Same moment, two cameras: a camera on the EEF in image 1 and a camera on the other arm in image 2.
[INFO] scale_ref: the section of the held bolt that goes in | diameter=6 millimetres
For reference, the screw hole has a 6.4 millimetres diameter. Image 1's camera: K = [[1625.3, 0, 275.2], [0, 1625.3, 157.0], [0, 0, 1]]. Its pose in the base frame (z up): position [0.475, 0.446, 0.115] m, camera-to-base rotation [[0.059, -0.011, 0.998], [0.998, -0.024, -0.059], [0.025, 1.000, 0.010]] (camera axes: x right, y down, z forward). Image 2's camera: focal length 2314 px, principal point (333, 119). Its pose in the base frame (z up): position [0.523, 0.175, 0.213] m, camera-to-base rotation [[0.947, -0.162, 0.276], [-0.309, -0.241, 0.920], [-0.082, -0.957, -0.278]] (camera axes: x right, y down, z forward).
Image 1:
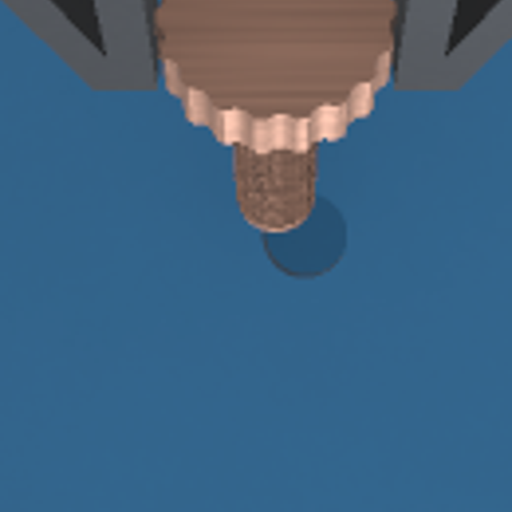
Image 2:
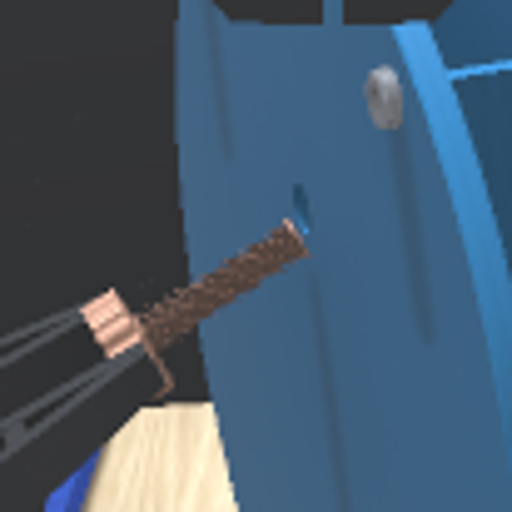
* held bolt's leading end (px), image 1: (275, 196)
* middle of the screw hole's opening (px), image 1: (304, 235)
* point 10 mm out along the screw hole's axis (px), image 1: (297, 244)
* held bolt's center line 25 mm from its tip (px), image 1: (275, 32)
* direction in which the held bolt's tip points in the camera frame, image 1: [0.00, 0.42, 0.91]
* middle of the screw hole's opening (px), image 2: (301, 207)
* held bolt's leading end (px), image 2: (298, 236)
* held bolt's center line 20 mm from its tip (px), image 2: (163, 324)
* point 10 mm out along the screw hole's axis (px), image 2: (225, 222)
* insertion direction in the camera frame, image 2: [0.94, -0.16, 0.29]
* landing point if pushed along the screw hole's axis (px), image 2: (308, 235)
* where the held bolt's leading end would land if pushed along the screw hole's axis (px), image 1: (277, 196)
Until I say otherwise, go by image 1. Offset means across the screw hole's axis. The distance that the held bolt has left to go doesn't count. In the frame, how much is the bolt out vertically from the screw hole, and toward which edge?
2.9 mm, toward the top edge
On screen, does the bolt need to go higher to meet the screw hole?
No
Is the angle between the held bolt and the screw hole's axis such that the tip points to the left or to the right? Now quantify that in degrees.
left, 3.6°
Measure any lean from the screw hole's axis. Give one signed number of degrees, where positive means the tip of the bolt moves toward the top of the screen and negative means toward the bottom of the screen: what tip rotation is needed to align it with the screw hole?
25.6
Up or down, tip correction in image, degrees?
Up 25.6°
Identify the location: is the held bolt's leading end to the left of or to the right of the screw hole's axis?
left
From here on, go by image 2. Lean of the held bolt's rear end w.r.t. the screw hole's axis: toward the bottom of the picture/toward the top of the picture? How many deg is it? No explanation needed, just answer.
down, 22.4°
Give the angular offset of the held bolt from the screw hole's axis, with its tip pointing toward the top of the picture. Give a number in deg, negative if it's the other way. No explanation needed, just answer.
+22.4
